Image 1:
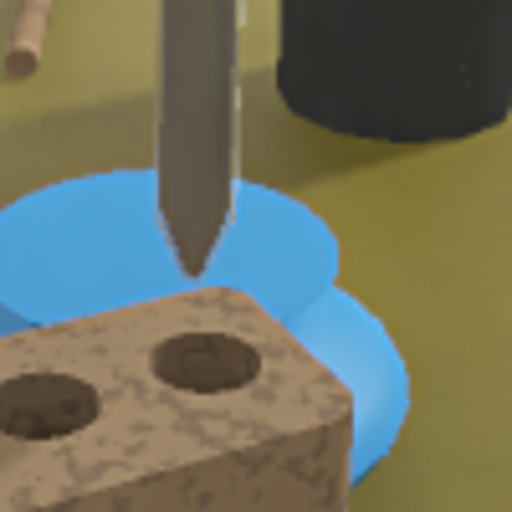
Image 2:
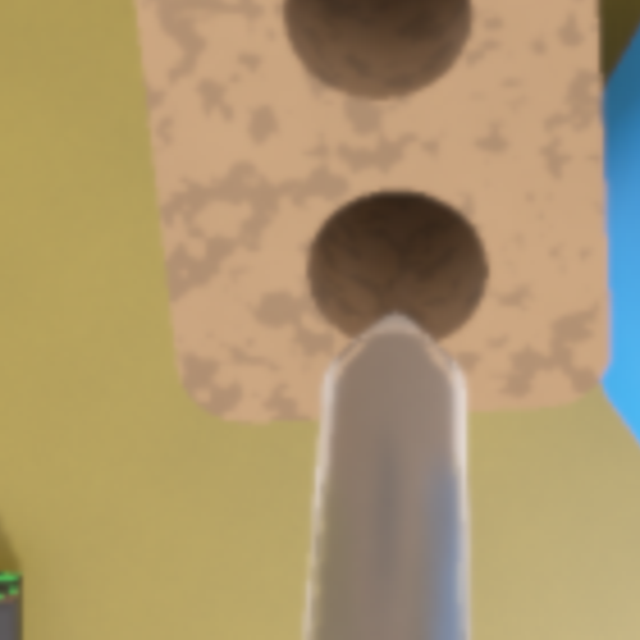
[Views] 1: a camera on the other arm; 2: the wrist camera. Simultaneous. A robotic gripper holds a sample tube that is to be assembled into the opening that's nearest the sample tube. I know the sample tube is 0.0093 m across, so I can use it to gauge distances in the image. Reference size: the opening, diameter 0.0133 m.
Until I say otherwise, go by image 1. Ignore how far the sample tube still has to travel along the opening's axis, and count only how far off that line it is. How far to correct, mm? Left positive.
-1.6 mm
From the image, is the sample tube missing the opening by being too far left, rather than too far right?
Yes
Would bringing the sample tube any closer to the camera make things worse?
Yes
